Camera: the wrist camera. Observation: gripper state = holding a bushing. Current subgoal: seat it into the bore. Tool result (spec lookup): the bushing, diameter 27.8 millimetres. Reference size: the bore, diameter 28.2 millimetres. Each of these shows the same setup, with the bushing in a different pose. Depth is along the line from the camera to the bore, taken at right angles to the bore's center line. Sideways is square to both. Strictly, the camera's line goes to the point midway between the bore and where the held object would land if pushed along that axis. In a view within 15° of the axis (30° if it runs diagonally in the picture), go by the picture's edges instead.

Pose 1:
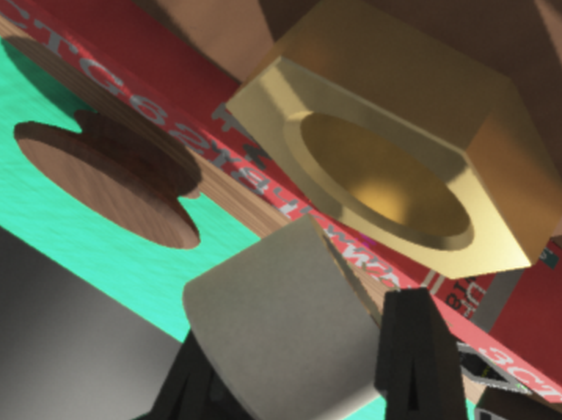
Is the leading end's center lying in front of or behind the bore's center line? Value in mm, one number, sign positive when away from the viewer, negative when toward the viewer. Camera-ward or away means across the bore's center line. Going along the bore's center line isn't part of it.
+2.1
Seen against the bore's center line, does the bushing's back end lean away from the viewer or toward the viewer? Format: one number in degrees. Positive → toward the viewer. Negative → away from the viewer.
-19.9
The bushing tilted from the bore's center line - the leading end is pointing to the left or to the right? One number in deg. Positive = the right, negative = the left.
+25.2

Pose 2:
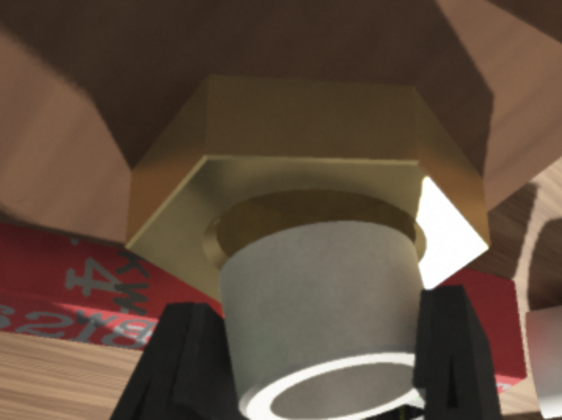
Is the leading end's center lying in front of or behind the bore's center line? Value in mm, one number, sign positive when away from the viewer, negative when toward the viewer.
0.0
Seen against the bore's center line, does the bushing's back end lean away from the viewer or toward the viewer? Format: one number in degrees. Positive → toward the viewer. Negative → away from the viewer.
-1.4
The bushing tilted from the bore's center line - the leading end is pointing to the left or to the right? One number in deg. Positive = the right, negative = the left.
-9.3

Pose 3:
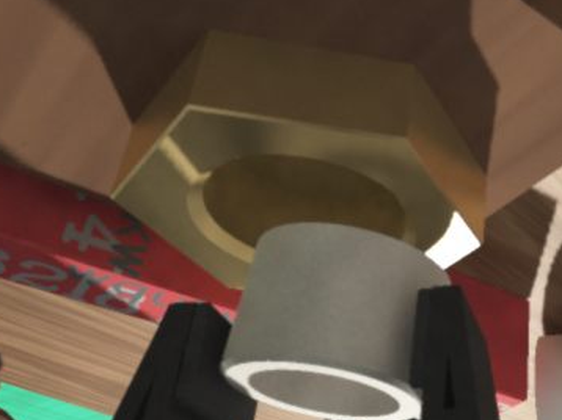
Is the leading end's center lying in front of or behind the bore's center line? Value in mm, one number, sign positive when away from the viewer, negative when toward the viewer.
+2.5
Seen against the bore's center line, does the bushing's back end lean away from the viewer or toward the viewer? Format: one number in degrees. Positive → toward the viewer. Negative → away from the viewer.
-7.6
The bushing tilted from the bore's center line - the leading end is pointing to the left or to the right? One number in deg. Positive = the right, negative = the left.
+4.8

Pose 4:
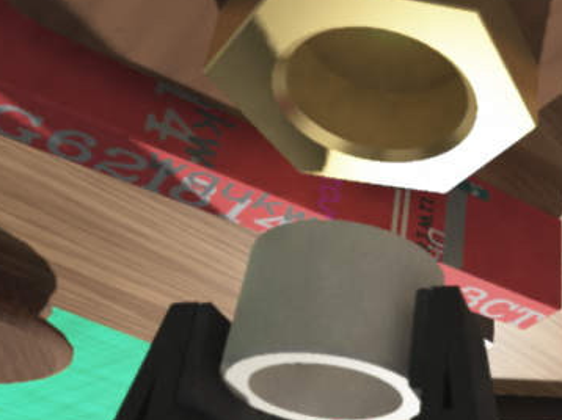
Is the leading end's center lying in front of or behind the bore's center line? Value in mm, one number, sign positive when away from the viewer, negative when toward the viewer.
+6.5
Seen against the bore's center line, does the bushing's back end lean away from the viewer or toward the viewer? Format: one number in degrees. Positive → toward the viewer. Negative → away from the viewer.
-1.0
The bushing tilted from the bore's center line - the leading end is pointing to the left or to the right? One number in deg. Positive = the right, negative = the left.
+2.4

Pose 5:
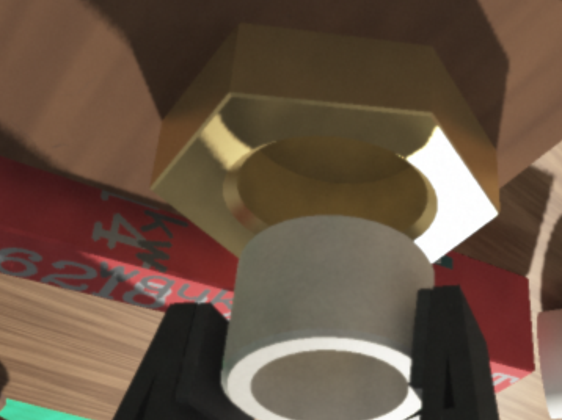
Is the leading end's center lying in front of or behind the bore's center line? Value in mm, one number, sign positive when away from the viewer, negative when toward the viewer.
+1.6
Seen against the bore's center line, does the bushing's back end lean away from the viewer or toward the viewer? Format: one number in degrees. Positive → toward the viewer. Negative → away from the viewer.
+5.9
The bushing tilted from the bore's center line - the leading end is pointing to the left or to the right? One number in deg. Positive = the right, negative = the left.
+0.7

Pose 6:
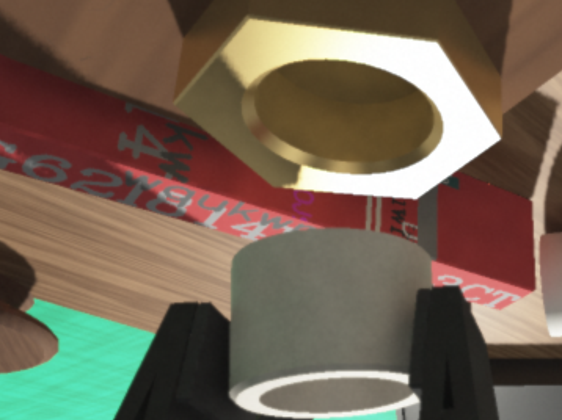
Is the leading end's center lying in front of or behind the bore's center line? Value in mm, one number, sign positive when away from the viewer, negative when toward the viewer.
-3.1
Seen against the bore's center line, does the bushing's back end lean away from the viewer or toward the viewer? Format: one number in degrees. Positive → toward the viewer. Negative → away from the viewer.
-4.4
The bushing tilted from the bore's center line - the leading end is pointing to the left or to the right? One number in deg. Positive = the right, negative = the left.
-4.6

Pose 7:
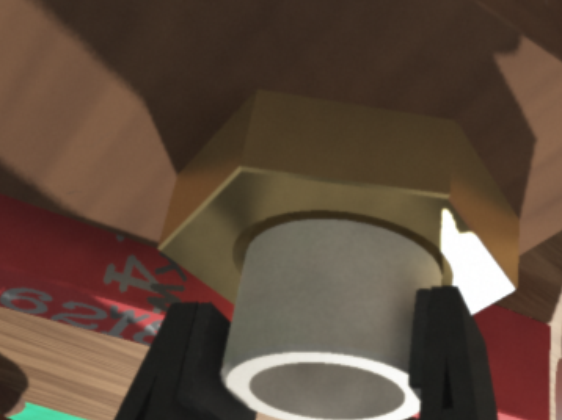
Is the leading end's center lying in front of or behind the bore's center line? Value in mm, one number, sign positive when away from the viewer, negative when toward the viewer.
0.0
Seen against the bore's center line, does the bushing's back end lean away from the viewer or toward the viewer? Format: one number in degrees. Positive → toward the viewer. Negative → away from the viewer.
0.0
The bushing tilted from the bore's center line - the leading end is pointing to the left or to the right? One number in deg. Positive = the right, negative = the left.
0.0
